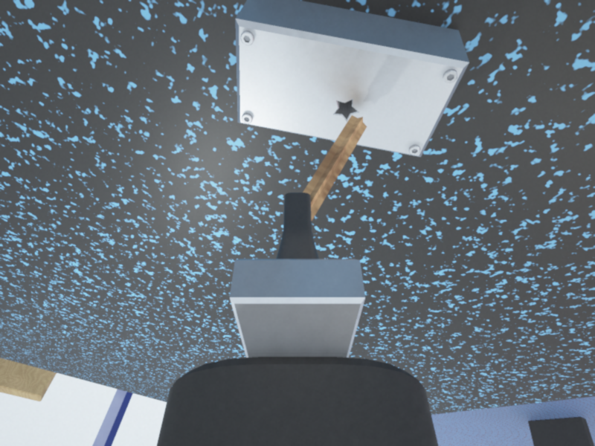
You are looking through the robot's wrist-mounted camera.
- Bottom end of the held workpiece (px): (358, 122)
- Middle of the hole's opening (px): (345, 109)
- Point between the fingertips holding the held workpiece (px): (297, 207)
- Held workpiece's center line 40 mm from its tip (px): (319, 186)
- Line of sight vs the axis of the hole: 33°
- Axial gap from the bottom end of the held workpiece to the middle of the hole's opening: 7.8 mm
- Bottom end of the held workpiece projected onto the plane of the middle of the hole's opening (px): (358, 112)

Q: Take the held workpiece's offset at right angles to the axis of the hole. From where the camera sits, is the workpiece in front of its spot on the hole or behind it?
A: behind

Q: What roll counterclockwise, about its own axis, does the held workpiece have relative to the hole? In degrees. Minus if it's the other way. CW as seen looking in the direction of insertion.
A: -1

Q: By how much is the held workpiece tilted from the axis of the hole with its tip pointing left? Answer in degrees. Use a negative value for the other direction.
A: -20

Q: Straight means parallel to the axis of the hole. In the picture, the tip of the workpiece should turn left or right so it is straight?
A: left

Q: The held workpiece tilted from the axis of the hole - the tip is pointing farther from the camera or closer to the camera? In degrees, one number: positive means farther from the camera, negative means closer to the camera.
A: -6

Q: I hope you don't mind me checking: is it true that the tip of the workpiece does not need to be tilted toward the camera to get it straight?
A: Yes
